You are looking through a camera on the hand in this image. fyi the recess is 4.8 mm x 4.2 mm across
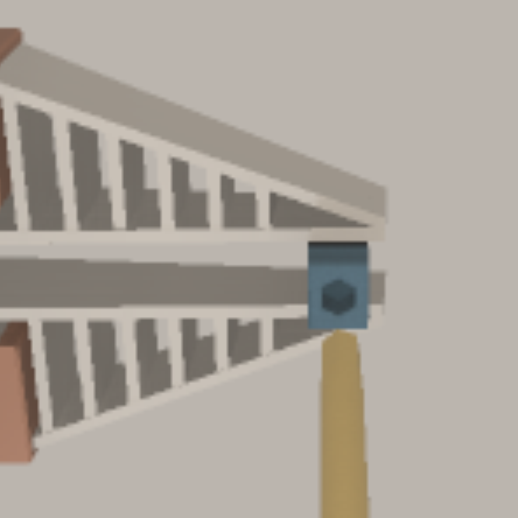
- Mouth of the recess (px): [338, 297]
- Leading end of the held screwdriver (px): [341, 346]
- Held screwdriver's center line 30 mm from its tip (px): [343, 462]
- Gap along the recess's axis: 19.6 mm
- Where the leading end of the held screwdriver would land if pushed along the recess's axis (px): [341, 286]

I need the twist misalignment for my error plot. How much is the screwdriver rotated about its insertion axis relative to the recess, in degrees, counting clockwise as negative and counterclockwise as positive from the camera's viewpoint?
11°

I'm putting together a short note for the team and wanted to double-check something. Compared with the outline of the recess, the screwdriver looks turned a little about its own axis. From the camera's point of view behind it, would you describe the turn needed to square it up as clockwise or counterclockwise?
Clockwise

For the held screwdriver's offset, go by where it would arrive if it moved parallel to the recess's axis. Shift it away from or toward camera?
Away

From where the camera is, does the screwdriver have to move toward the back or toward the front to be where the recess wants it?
back
